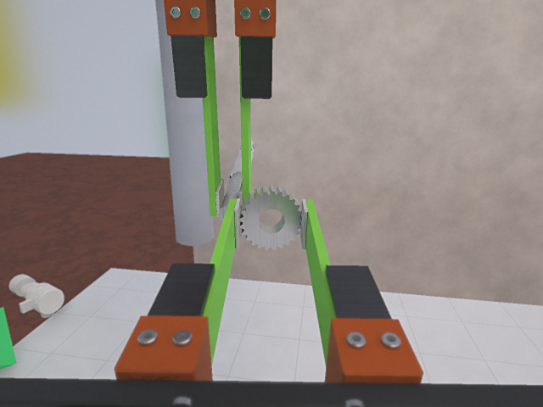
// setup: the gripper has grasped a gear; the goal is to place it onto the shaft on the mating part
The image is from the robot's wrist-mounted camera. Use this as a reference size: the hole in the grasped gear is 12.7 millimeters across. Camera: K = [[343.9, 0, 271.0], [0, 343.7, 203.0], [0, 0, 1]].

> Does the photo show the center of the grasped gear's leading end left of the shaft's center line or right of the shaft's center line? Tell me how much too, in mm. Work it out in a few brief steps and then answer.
Leading end at [269, 214], shaft at [228, 215]
Gap along the axis ≈ 1.9 mm
Pushed straight on, it lands at [269, 212]
Its miss has a component of 40.4 px right
Scale that way ≈ 1.94 px/mm
Offset = 40.4 / 1.94 = 20.8 mm
So: Right, 20.8 mm
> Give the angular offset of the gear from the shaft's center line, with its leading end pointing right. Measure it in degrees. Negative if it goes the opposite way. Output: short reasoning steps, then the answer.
Leading end at [269, 214]
10 mm back along its center line: [271, 221]
If it were straight, that would be at [269, 223]
The difference has a component of 1.7 px right
At about 2.06 px/mm, that's 1.7 / 2.06 = 0.8 mm
Its rear end leans asin(0.8 / 10) = 5° that way, so its leading end points left
So: -5
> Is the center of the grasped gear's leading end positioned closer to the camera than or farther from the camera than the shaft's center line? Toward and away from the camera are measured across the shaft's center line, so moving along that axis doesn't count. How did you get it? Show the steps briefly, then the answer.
Leading end at [269, 214], shaft at [228, 215]
Gap along the axis ≈ 1.9 mm
Pushed straight on, it lands at [269, 212]
Its miss has a component of 8.4 px closer to the camera
Scale that way ≈ 1.75 px/mm
Offset = 8.4 / 1.75 = 4.8 mm
So: Closer
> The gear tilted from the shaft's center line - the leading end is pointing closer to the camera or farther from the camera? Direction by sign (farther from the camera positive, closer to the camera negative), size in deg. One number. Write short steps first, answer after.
Leading end at [269, 214]
10 mm back along its center line: [271, 221]
If it were straight, that would be at [269, 223]
The difference has a component of 1.4 px closer to the camera
At about 1.86 px/mm, that's 1.4 / 1.86 = 0.8 mm
Its rear end leans asin(0.8 / 10) = 5° that way, so its leading end points farther from the camera
So: +5
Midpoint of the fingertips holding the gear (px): [270, 217]
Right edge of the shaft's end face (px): [238, 216]
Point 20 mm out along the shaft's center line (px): [223, 233]
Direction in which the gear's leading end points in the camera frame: [-0.09, -0.33, 0.94]
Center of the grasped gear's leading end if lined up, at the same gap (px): [228, 216]
